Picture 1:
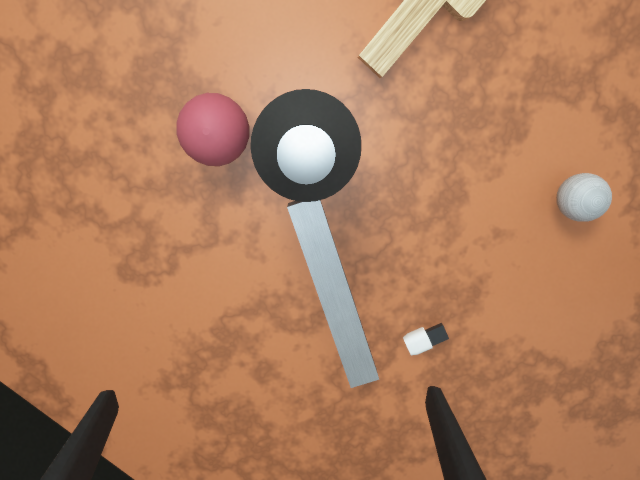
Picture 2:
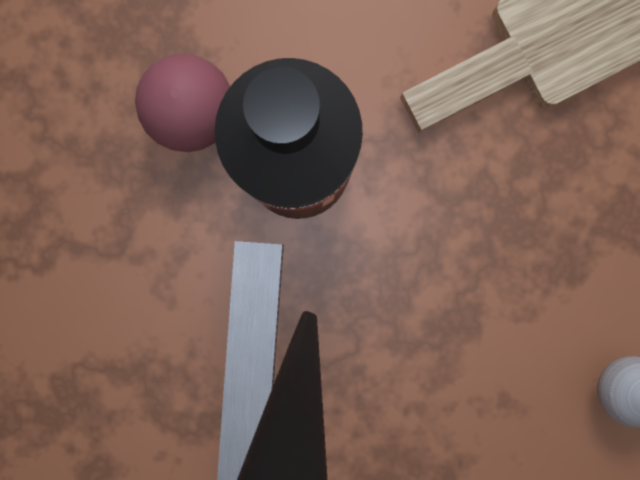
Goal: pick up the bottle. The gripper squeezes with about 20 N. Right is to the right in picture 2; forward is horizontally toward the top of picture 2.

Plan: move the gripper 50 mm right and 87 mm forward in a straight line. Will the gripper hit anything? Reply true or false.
false
